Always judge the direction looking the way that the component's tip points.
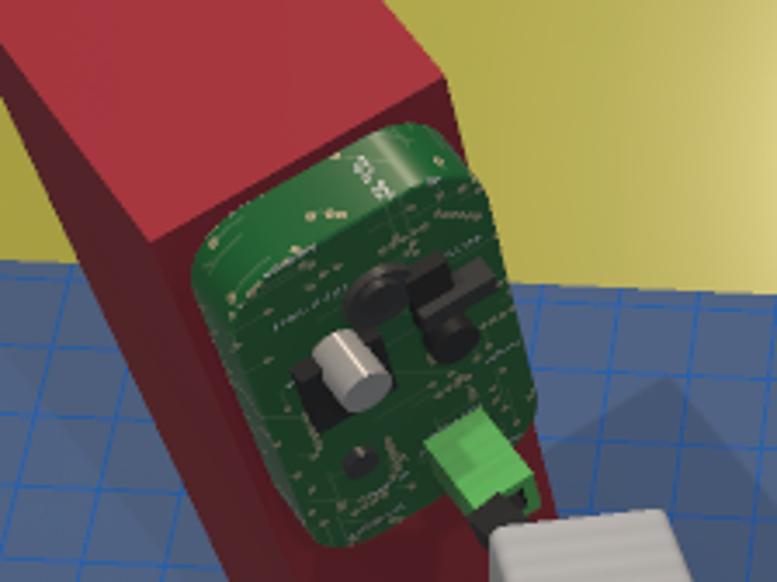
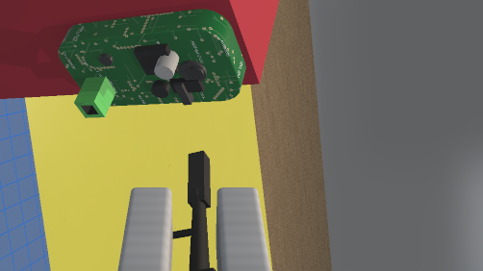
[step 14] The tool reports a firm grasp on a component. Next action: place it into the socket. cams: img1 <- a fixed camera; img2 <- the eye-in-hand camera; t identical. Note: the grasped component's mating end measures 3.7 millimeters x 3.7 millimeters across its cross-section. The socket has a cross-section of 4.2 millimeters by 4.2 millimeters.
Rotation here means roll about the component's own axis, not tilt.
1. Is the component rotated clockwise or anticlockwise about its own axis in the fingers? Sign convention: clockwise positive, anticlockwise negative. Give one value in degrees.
-22
